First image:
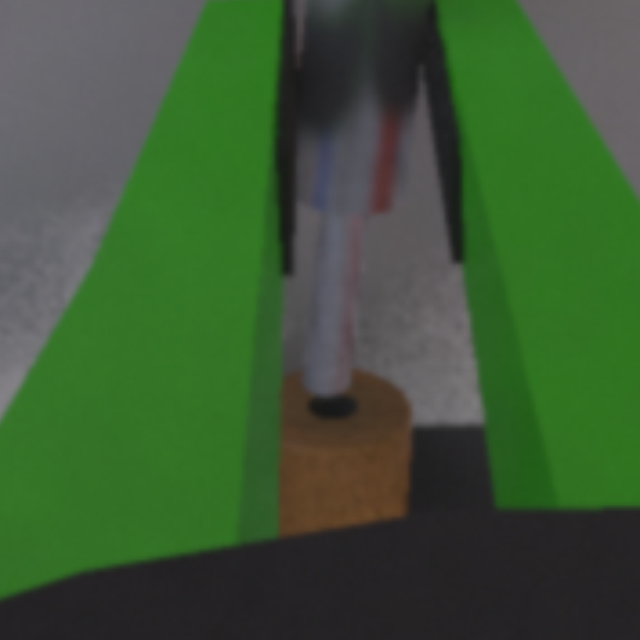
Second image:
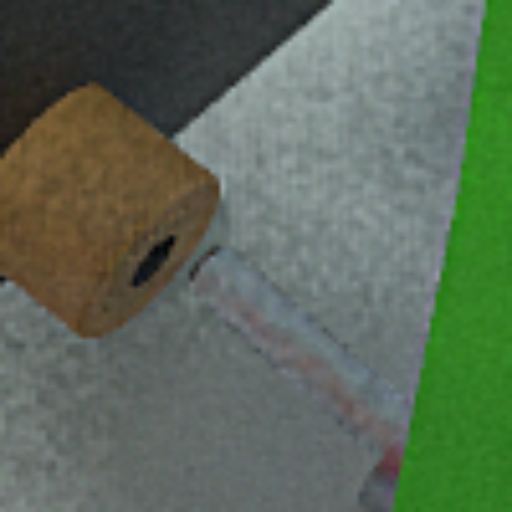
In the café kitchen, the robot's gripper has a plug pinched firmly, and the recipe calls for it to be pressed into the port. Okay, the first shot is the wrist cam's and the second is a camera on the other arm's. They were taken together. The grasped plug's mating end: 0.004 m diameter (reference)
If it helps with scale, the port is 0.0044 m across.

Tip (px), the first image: (325, 388)
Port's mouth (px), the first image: (332, 406)
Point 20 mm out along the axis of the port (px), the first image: (343, 189)
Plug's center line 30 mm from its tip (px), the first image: (362, 51)
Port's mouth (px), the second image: (152, 261)
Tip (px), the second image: (204, 263)
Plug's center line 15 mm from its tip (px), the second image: (378, 416)
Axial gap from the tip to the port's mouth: 3 mm
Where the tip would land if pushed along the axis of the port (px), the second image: (166, 233)
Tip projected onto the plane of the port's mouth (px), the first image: (323, 422)

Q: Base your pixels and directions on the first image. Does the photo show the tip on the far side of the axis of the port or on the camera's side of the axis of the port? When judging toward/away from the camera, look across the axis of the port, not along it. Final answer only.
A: Camera's side

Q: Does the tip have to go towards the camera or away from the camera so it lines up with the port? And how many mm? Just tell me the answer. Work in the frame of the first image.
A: Away, 2 mm

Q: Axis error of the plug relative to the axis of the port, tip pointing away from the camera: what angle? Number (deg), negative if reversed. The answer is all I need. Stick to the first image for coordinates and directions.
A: 0

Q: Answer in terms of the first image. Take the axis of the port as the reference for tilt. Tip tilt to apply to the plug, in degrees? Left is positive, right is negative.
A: -3°

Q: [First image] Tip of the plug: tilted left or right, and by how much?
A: Left by 3°

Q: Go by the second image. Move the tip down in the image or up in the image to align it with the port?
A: Down

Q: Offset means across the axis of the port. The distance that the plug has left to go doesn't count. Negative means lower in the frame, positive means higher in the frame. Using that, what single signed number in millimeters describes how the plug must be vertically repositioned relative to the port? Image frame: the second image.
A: -2 mm
